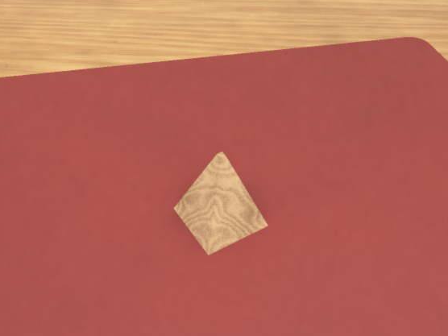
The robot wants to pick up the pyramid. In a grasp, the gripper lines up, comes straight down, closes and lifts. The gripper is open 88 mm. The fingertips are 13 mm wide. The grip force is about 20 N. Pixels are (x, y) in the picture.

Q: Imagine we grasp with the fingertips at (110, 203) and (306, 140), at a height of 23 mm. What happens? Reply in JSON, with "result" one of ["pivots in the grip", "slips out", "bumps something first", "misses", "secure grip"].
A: {"result": "secure grip"}
